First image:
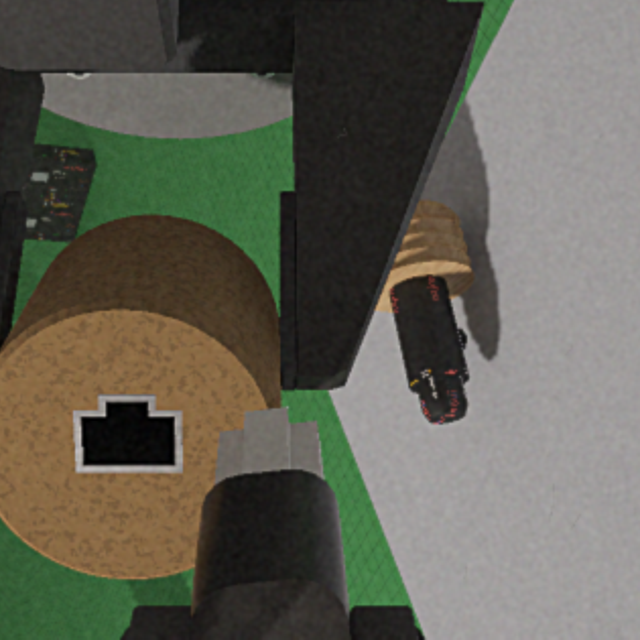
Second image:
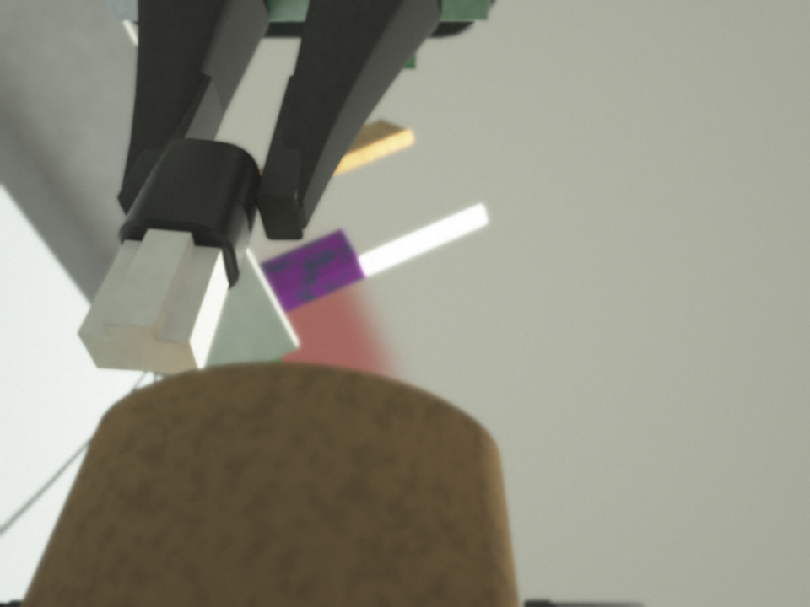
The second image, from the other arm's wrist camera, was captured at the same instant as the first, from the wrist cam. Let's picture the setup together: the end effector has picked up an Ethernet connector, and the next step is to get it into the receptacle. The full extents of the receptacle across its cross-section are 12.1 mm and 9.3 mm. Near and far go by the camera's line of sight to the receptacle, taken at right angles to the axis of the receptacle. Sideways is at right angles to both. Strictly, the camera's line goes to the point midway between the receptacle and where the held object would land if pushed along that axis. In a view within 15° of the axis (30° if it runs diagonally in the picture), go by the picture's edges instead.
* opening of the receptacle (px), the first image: (128, 441)
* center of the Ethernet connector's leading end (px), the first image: (271, 450)
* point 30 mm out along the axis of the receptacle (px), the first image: (90, 589)
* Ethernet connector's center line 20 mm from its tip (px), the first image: (271, 551)
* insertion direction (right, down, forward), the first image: [0.00, -0.26, 0.97]
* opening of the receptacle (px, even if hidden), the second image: (302, 460)
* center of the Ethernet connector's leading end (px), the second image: (141, 357)
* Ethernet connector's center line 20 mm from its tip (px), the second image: (190, 235)
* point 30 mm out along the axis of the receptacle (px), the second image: (329, 259)
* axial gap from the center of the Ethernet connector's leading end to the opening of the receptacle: 10.0 mm
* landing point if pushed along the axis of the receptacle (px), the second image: (107, 441)
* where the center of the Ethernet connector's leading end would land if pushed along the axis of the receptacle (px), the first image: (271, 410)
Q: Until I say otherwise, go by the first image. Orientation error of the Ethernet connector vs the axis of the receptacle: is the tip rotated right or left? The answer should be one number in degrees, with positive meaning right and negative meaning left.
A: 0.0
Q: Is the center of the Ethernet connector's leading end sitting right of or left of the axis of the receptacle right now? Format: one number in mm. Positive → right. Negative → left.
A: 17.7
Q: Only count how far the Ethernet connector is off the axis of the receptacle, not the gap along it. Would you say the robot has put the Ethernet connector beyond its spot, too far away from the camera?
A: No
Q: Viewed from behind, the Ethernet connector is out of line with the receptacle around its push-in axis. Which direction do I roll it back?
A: Clockwise
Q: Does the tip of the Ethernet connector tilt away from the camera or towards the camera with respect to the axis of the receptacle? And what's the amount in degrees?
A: 0.0°
